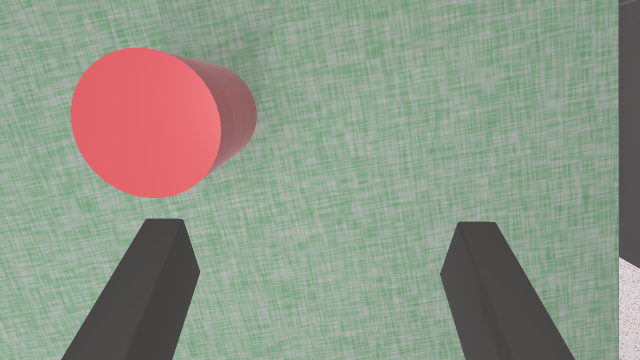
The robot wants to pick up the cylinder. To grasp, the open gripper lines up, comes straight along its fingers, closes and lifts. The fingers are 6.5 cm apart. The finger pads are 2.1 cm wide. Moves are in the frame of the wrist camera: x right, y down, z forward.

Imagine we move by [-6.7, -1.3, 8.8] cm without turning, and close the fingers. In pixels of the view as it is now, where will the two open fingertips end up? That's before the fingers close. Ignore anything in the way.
[119, 188] and [251, 189]

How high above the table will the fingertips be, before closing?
5.8 cm

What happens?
A finger catches its edge, and pushes it aside.

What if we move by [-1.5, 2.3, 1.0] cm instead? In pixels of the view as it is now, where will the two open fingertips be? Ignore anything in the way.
[150, 324] and [381, 326]
